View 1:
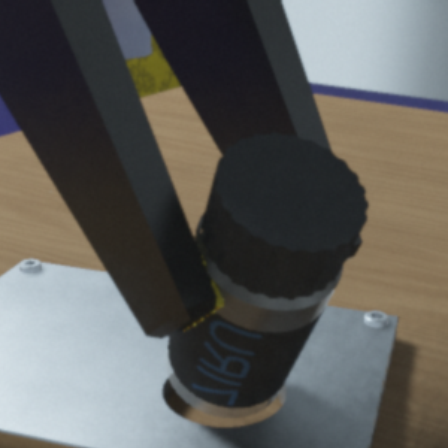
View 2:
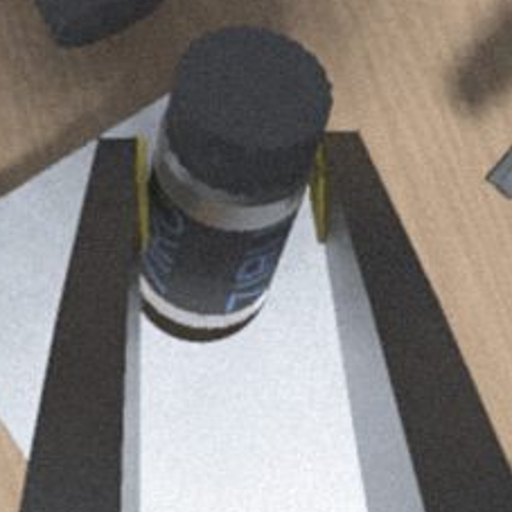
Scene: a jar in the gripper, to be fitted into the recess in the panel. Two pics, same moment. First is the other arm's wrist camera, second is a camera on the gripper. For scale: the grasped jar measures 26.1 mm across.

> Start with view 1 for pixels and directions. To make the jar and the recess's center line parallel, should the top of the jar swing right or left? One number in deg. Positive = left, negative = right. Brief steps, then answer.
Bottom at (223, 368)
50 mm back along its center line: (284, 211)
If it were straight, that would be at (227, 134)
The difference has a component of 55.2 px right
At about 5.85 px/mm, that's 55.2 / 5.85 = 9.4 mm
Its top leans asin(9.4 / 50) = 11° that way, so its bottom points left
So: 11
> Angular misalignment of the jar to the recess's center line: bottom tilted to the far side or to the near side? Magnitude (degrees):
27 degrees to the far side
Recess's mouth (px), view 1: (224, 389)
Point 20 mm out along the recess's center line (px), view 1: (225, 308)
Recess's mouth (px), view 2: (200, 272)
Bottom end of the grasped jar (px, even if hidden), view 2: (201, 272)
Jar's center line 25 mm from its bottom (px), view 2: (222, 196)
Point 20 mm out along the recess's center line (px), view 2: (201, 266)
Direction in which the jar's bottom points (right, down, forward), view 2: [-0.21, 0.67, 0.72]
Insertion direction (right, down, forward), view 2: [-0.08, 0.25, 0.97]
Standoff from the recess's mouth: 5.5 mm
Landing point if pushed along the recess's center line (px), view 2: (200, 273)
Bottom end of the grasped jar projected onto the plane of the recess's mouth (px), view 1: (223, 389)
